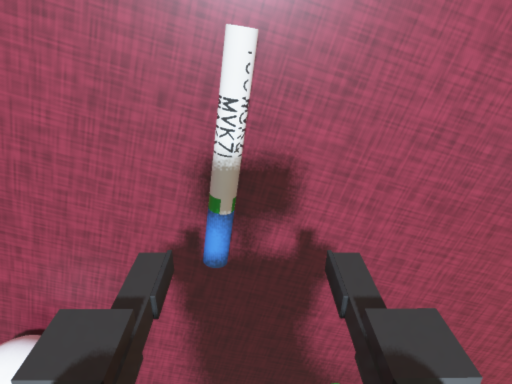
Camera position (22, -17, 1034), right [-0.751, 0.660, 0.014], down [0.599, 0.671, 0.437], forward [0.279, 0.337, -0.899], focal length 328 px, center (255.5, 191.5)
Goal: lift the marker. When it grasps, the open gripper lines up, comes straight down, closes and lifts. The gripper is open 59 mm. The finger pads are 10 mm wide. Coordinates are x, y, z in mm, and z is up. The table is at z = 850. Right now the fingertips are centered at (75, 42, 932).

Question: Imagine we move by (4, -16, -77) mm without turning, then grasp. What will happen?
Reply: It's held firmly, and lifts cleanly.

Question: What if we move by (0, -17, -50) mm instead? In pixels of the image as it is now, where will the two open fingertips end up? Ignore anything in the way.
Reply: (169, 178) and (286, 178)

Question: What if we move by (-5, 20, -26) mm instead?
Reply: (223, 244) and (348, 244)
